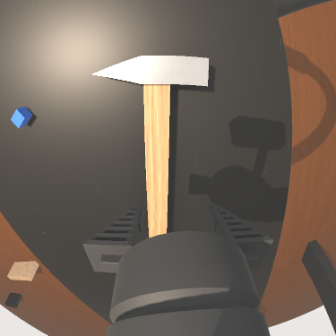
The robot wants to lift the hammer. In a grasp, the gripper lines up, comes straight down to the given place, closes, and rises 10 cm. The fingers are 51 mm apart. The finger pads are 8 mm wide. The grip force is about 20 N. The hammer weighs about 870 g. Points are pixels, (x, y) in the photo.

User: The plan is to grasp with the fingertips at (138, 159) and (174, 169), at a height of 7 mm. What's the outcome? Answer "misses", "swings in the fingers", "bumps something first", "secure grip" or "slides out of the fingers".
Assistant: swings in the fingers
